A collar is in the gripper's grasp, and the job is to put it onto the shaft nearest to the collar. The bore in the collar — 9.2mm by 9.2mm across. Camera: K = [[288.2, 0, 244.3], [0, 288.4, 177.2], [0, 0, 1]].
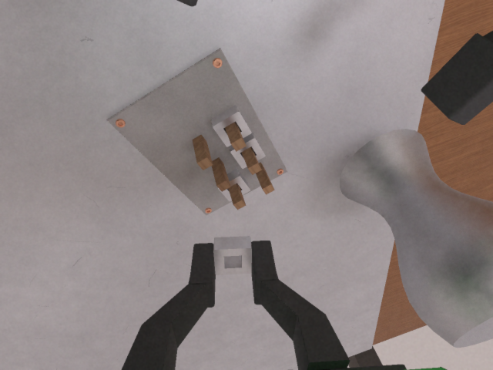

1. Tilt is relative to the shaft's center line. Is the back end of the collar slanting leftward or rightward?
It slants leftward.
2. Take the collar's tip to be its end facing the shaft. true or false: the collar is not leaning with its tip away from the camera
false
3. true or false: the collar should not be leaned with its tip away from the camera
true
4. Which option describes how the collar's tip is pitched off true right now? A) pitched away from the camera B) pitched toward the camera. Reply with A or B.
A
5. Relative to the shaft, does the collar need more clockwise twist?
No.
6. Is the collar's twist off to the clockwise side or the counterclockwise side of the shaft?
clockwise
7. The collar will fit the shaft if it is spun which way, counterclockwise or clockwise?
counterclockwise
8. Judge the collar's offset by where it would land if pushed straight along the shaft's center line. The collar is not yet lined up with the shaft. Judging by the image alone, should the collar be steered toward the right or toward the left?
Toward the right
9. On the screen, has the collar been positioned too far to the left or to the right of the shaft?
It has been positioned too far to the left.
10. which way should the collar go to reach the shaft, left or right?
right
